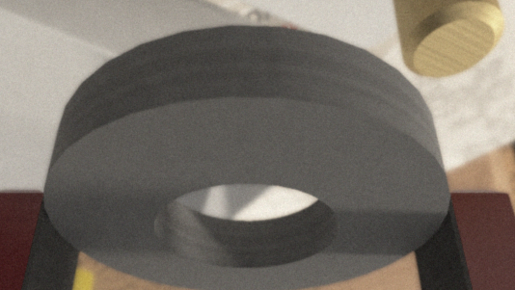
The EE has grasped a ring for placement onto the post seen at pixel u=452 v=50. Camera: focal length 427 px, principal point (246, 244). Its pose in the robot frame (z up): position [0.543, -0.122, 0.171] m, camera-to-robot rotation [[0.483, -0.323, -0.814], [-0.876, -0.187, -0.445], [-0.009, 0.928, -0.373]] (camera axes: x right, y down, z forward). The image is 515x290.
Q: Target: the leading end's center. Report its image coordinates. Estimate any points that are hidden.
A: (246, 179)

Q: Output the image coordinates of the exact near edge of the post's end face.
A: (458, 20)

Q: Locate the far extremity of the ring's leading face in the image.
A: (284, 248)

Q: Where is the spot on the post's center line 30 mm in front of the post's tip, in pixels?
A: (485, 196)

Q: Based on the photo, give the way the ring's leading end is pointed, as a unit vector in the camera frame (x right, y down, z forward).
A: [0.00, -0.91, 0.42]

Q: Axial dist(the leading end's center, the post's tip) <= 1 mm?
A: no

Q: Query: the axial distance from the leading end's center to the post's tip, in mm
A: 25

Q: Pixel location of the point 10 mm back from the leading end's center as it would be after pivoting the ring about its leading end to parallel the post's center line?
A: (246, 234)

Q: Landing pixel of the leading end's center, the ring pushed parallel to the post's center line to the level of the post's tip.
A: (248, 62)

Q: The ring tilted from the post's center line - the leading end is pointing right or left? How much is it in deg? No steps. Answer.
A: 1° left

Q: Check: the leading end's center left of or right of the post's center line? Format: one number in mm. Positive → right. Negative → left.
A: -37

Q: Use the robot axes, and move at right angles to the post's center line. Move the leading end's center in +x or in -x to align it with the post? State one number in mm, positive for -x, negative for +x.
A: -21

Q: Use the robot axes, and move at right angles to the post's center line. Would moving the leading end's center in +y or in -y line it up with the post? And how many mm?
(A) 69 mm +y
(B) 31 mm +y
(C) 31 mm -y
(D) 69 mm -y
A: C

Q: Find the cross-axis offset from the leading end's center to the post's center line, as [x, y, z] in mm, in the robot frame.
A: [20.6, -31.1, 0.0]

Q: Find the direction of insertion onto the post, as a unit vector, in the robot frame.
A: [0.00, 0.00, -1.00]

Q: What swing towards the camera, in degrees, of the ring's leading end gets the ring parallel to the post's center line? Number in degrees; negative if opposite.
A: 3

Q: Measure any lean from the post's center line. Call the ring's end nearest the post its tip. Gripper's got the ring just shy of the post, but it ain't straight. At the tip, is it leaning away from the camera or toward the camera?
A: Away

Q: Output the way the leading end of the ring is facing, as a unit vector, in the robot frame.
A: [-0.05, -0.02, -1.00]
